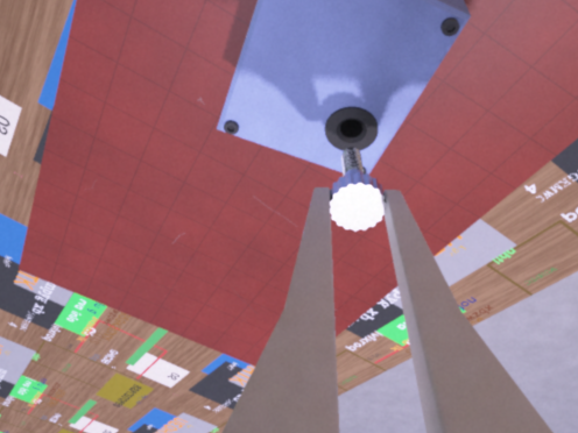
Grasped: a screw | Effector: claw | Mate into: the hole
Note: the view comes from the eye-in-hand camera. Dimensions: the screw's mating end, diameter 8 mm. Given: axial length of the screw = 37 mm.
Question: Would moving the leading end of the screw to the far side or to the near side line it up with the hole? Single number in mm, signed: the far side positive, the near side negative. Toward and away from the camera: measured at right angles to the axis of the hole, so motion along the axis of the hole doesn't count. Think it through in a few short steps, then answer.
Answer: Tip at (351,155), hole at (351,130)
Gap along the axis ≈ 13.3 mm
Pushed straight in, it lands at (351,135)
Its miss has a component of 4.9 px to the far side
Scale that way ≈ 1.96 px/mm
Offset = 4.9 / 1.96 = 2.5 mm
So: -2.5
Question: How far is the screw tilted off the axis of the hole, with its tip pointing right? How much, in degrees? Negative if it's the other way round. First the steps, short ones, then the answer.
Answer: Tip at (351,155)
30 mm back along its center line: (356,196)
If it were straight, that would be at (351,208)
The difference has a component of 4.8 px right
At about 2.87 px/mm, that's 4.8 / 2.87 = 1.7 mm
Its tail end leans asin(1.7 / 30) = 3° that way, so its tip points left
So: -3
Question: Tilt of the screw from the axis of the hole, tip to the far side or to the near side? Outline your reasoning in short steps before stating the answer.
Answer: If it were straight, the screw would be seen about 39° from end-on
It's seen about 28° from end-on
Its tail end leans 39 - 28 = 11° to the near side, so its tip points to the far side
So: Far side
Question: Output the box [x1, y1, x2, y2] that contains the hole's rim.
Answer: [340, 121, 363, 140]
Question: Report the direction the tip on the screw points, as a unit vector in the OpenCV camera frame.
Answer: [-0.02, -0.54, 0.84]
